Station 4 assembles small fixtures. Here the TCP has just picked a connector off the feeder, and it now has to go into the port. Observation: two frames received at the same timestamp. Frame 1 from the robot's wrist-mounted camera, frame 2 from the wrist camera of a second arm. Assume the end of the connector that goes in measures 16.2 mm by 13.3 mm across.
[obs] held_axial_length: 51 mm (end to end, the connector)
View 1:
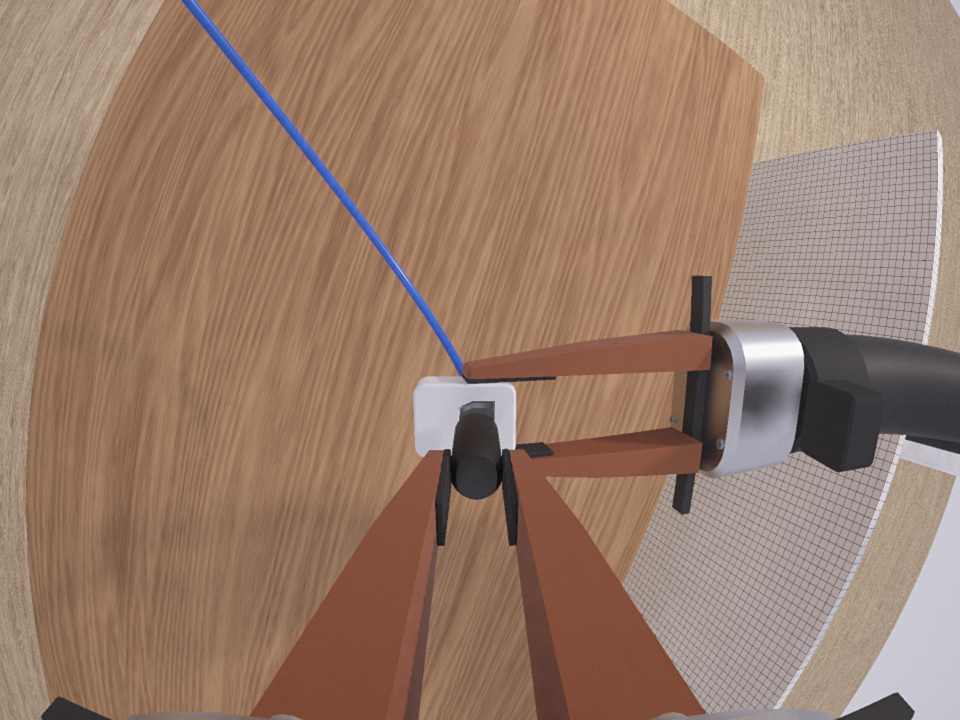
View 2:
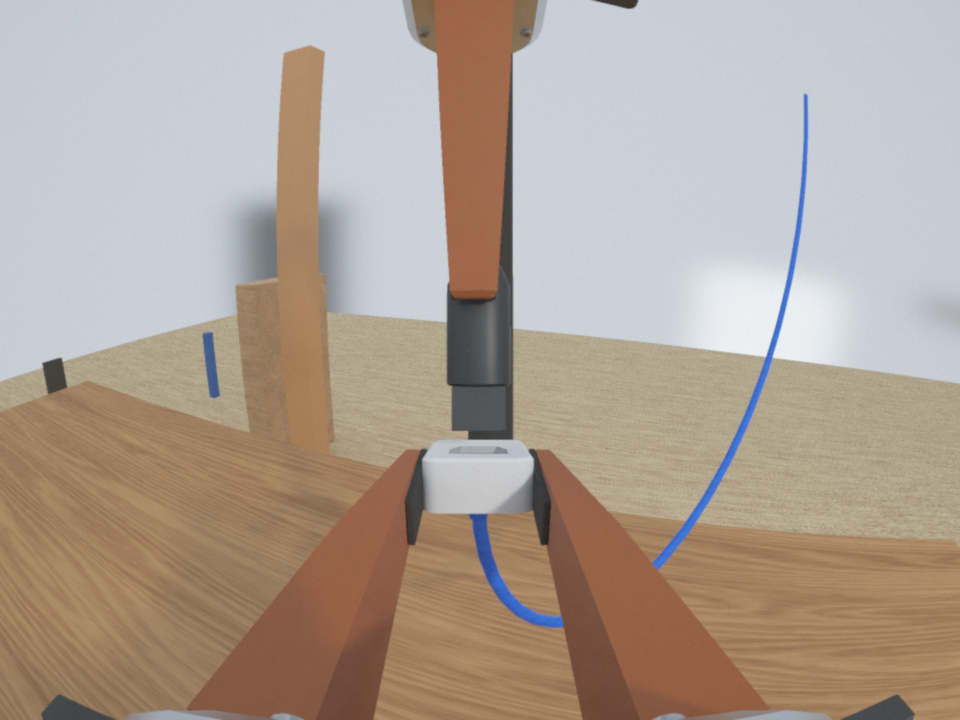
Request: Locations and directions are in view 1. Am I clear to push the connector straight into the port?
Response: Yes. It's lined up and straight, so push it straight in.
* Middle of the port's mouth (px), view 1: (476, 422)
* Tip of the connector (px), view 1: (476, 427)
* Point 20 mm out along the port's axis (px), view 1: (476, 437)
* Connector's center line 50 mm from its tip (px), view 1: (476, 476)
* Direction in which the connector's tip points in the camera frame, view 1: [0.00, -0.18, 0.98]
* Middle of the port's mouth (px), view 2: (478, 450)
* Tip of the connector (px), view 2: (478, 428)
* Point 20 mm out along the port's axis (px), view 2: (478, 386)
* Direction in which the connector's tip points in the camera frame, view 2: [0.00, 1.00, -0.03]
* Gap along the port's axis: 0.0068 m
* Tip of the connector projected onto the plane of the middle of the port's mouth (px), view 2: (478, 450)
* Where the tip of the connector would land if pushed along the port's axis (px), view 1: (476, 422)
